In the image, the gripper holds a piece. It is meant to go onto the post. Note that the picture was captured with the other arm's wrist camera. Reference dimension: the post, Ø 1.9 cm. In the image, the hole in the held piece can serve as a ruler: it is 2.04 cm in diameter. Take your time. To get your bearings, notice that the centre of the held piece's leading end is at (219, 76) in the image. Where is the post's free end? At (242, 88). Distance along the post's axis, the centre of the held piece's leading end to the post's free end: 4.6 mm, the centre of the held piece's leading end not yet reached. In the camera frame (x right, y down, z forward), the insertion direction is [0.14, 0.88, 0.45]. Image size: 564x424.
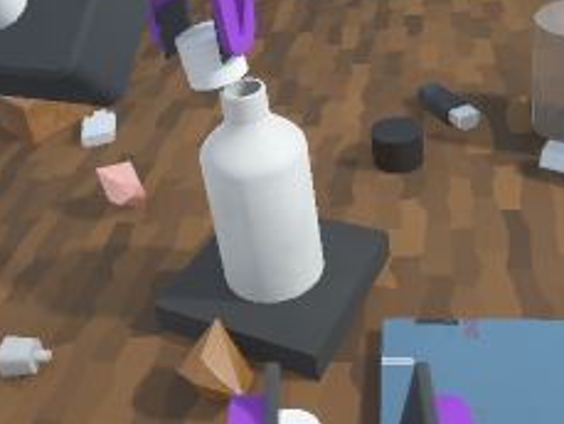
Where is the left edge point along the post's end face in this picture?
(219, 92)
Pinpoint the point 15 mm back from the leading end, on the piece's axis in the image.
(208, 43)
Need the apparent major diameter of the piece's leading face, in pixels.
60
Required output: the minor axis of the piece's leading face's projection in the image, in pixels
21
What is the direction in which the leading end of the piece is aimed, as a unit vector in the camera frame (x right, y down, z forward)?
[0.28, 0.88, 0.39]
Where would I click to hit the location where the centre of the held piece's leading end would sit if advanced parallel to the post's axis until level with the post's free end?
(221, 86)
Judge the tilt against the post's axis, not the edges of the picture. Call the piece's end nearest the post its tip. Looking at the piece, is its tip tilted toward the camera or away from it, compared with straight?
toward
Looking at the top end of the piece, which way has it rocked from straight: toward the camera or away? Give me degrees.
Away from the camera, 4.3°
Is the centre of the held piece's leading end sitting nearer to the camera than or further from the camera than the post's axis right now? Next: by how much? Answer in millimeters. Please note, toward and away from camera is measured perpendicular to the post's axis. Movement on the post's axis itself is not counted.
Can't tell exactly from this view: probably between 1.0 mm further and 11.0 mm further. A closer look or another angle would help.
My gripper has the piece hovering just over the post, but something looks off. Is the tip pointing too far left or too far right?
Too far right.
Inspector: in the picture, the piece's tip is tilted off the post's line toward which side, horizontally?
Right
